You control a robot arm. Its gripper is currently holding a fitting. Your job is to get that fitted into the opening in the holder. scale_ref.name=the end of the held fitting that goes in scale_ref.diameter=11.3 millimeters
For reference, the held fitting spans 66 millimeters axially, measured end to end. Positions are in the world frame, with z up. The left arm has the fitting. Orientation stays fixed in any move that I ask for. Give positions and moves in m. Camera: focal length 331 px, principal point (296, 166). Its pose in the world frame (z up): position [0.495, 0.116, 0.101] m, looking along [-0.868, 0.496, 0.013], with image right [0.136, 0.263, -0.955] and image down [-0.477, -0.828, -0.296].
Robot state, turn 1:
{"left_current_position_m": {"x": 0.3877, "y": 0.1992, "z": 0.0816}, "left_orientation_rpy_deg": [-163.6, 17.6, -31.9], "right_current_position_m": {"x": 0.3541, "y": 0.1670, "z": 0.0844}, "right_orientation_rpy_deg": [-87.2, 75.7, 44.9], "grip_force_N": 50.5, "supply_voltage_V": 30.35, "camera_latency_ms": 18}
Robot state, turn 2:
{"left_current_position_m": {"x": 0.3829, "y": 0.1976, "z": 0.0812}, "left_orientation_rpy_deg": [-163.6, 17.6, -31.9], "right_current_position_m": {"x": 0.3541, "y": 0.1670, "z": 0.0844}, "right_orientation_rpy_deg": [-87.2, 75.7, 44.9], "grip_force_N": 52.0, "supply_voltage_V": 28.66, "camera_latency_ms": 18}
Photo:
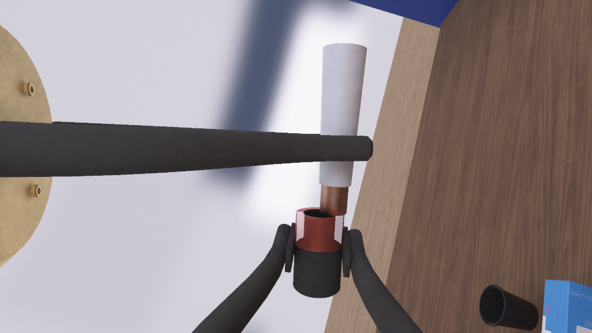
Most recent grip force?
52.0 N
